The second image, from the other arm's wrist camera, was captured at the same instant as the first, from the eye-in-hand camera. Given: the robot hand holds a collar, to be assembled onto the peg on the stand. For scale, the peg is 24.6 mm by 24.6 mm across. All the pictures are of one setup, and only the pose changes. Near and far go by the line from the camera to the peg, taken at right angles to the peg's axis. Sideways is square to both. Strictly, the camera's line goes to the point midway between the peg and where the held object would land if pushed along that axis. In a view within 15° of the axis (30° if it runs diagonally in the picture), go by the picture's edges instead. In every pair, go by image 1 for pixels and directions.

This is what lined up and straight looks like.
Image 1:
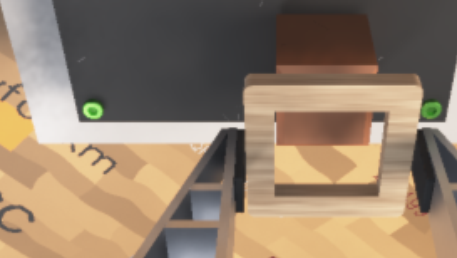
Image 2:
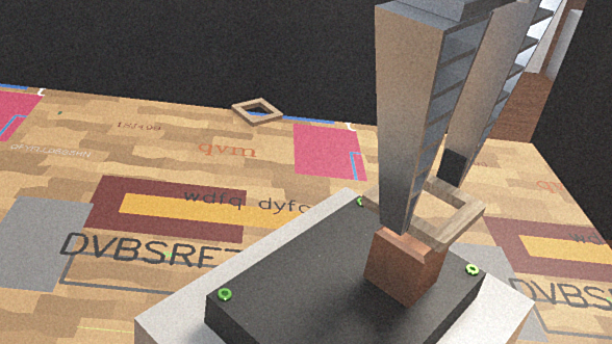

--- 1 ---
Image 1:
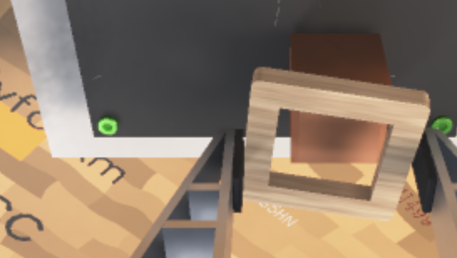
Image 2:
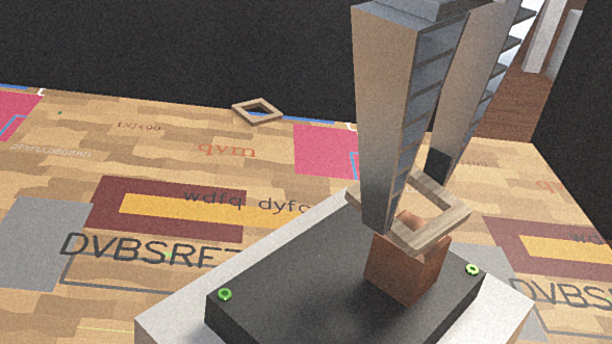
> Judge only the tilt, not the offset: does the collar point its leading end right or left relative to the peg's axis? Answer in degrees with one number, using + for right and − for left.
6
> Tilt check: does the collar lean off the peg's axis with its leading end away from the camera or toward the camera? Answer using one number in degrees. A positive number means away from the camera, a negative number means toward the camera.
-5
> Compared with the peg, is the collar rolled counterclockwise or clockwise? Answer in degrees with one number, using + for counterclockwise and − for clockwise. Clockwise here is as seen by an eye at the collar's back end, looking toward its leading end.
-6
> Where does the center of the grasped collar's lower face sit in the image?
[328, 142]

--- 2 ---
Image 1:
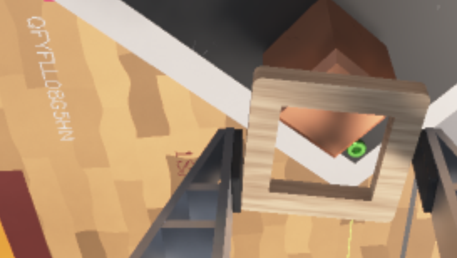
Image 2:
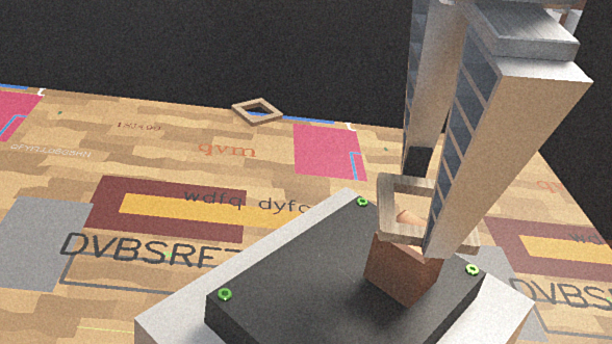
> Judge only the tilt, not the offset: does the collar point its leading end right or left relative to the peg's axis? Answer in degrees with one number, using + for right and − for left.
2
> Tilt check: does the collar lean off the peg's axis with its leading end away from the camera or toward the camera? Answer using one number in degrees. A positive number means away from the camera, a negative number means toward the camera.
3
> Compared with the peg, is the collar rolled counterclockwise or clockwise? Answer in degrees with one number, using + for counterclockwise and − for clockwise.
36
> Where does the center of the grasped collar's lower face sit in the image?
[327, 142]

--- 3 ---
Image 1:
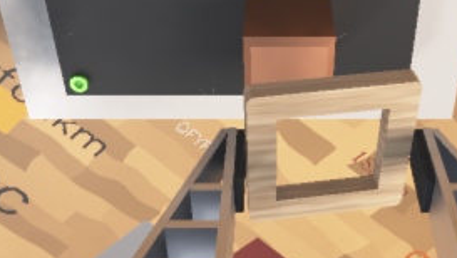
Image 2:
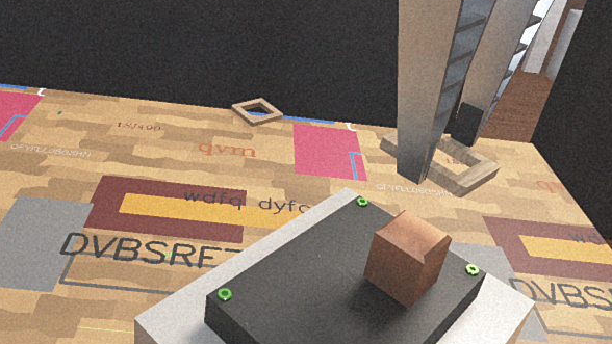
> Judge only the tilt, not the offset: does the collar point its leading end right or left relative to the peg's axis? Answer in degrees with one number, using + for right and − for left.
-9
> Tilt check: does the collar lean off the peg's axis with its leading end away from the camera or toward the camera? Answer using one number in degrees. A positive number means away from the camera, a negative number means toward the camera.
-5
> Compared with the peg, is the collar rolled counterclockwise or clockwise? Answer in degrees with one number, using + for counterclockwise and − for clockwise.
0
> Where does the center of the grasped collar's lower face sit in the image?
[326, 142]

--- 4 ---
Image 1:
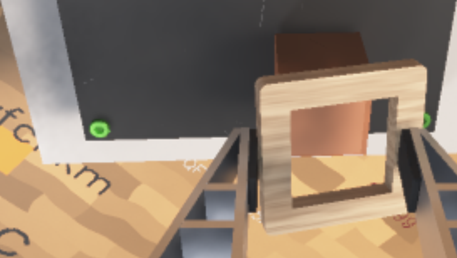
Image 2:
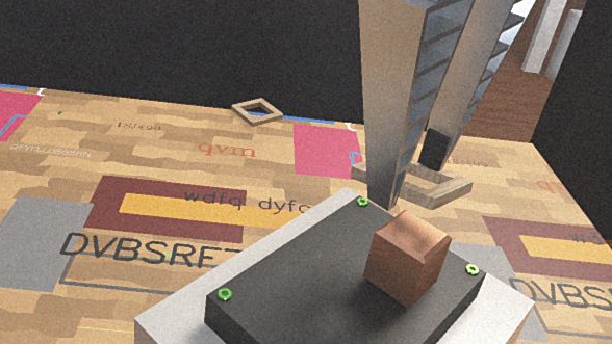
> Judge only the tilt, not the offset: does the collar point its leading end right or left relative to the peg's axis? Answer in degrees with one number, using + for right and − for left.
-14
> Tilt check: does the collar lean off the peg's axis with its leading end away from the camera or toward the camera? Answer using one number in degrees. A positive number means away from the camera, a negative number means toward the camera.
7
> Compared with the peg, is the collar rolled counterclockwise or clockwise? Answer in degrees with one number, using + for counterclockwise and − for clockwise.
0
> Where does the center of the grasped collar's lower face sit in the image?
[336, 144]

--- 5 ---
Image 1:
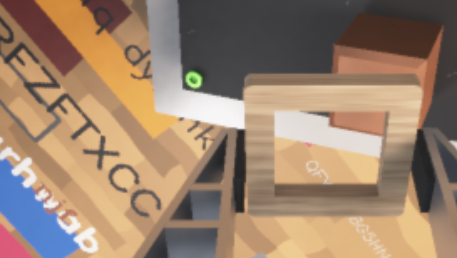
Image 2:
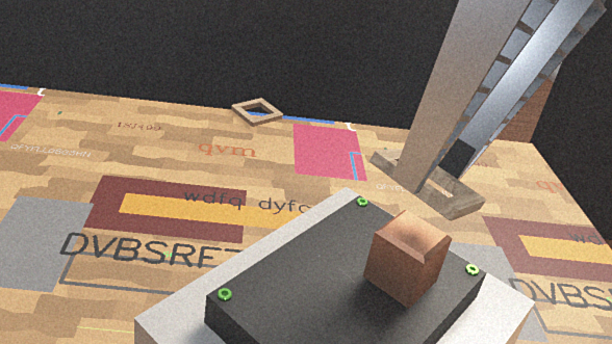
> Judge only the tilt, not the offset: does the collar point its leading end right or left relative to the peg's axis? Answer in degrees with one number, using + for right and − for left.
-21
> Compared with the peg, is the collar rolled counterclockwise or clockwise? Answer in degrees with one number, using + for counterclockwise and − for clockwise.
0
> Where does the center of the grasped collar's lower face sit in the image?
[328, 142]
